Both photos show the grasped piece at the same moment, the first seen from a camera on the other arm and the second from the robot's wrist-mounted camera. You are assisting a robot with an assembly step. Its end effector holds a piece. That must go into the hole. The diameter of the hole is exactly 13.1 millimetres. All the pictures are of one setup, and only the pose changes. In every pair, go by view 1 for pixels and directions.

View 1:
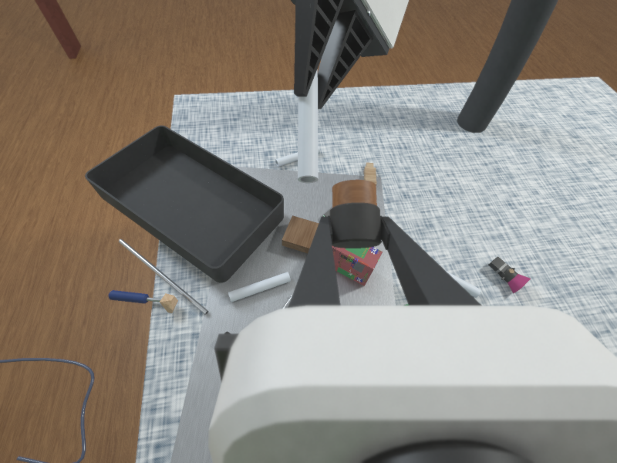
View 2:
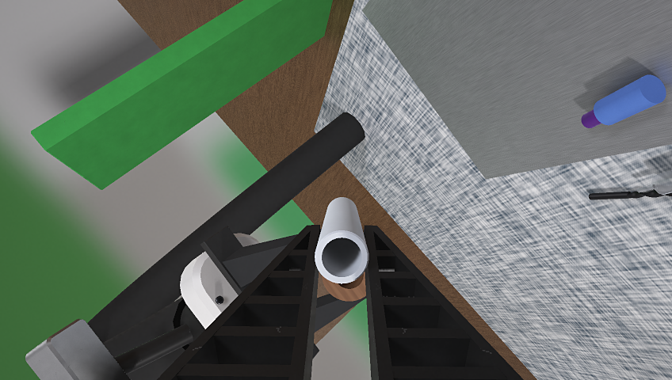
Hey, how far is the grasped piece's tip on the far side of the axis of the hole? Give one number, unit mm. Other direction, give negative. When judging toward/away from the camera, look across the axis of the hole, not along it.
13

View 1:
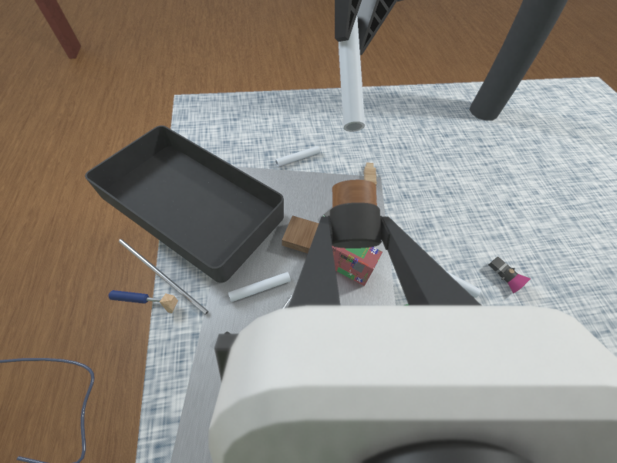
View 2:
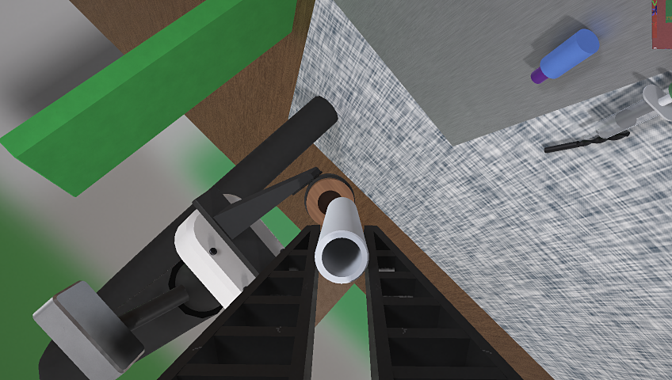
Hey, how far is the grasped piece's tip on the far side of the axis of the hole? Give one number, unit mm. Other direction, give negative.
4

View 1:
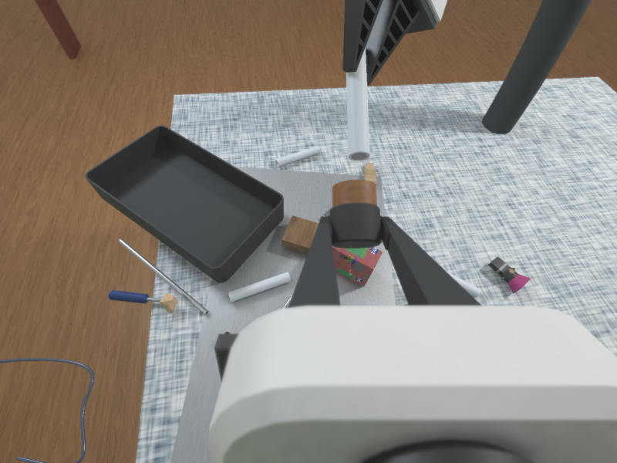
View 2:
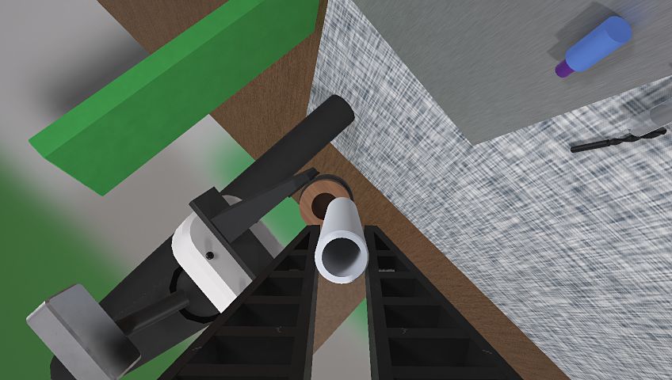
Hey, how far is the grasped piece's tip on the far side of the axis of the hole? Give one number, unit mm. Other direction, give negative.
7
